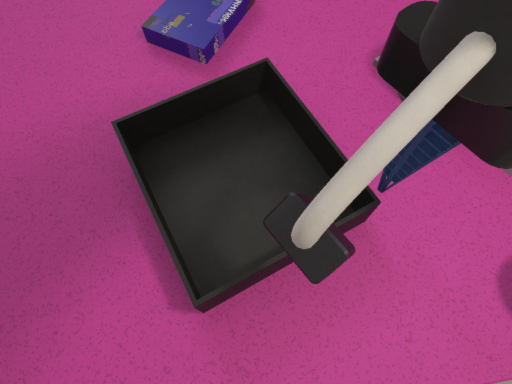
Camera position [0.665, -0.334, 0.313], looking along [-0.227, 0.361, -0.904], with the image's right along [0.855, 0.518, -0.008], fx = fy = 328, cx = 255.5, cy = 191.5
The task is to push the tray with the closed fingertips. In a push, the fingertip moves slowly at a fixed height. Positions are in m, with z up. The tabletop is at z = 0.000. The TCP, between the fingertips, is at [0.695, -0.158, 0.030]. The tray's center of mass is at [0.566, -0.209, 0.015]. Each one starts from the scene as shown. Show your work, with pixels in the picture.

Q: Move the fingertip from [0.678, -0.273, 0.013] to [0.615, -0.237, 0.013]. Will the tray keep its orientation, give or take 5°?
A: Center of mass: [239, 176]
Path: [307, 290] to [266, 222]
Looking along the push, its line passes 0.001 m left of the center of mass.
That leaves almost no lever to turn it.
Answer: Yes.

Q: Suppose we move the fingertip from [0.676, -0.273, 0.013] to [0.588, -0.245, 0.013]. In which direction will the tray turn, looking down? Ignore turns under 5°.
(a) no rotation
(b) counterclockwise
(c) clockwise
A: Center of mass: [239, 176]
Path: [304, 288] to [237, 215]
Looking along the push, its line passes 0.029 m left of the center of mass.
Pushing on the left turns it clockwise.
Answer: c

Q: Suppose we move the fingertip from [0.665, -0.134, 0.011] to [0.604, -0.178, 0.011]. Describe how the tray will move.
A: Center of mass: [239, 176]
Path: [356, 167] to [285, 172]
Looking along the push, its line passes 0.003 m right of the center of mass.
That leaves almost no lever to turn it.
Answer: It slides along with almost no turn.

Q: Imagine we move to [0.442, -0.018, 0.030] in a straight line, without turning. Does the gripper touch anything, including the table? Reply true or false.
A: Path of the gripper's tip: [381, 189] to [236, 14]
Height above the table: 0.030 m to 0.030 m
Nothing is in the way.
Answer: false

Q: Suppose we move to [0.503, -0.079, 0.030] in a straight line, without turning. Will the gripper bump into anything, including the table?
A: Path of the gripper's tip: [381, 189] to [252, 62]
Height above the table: 0.030 m to 0.030 m
After 0.109 m, a finger hits the tray at [303, 102].
Answer: Yes

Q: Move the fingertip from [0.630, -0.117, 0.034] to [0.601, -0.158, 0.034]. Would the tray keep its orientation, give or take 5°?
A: Center of mass: [239, 176]
Path: [337, 128] to [294, 145]
The line of the push goes through the center of mass.
That leaves almost no lever to turn it.
Answer: Yes

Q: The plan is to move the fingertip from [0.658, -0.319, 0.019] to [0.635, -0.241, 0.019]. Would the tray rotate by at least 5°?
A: Center of mass: [239, 176]
Path: [261, 324] to [281, 234]
Looking along the push, its line passes 0.056 m right of the center of mass.
Pushing on the right turns it counterclockwise.
Answer: Yes.

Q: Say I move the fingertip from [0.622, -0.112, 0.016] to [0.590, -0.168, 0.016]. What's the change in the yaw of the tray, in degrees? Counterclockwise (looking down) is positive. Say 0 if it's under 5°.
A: Center of mass: [239, 176]
Path: [329, 131] to [278, 156]
The line of the push goes through the center of mass.
That leaves almost no lever to turn it.
Answer: 0
